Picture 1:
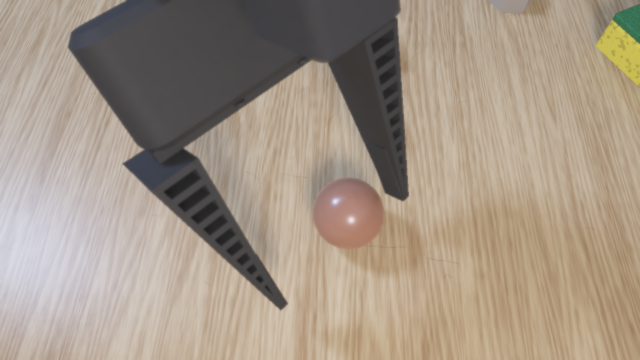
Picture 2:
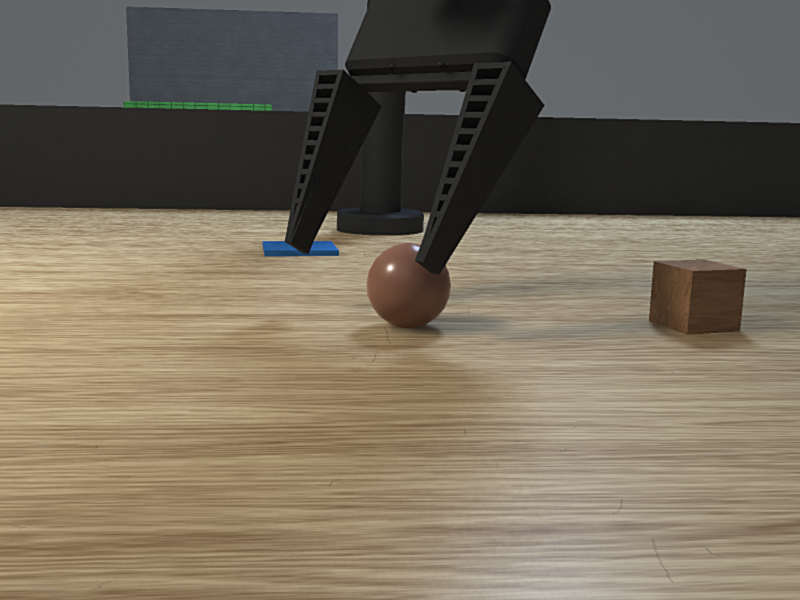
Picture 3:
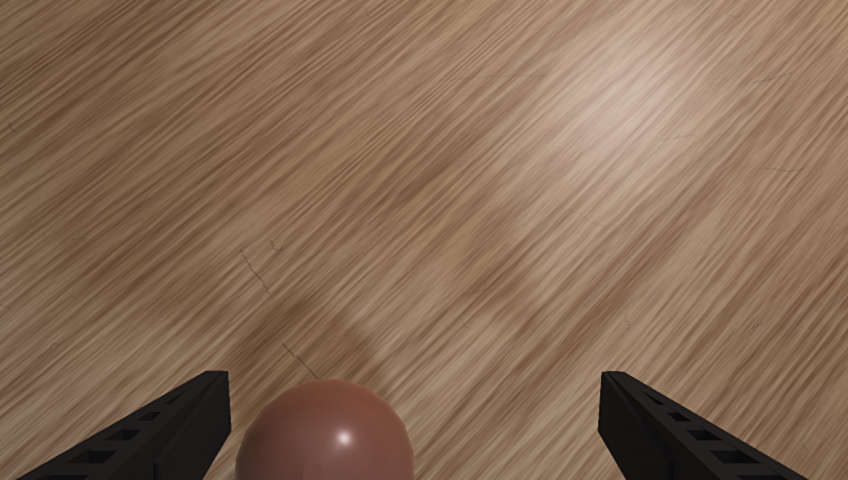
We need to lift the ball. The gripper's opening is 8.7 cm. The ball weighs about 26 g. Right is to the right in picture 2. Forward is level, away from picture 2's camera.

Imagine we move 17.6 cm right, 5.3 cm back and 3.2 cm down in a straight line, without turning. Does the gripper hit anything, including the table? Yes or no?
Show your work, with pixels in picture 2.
Path of the gripper's tip: [357, 257] to [730, 350]
Height above the table: 3.6 cm to 0.4 cm
After 5.1 cm, a finger hits the ball at [382, 267].
Answer: Yes
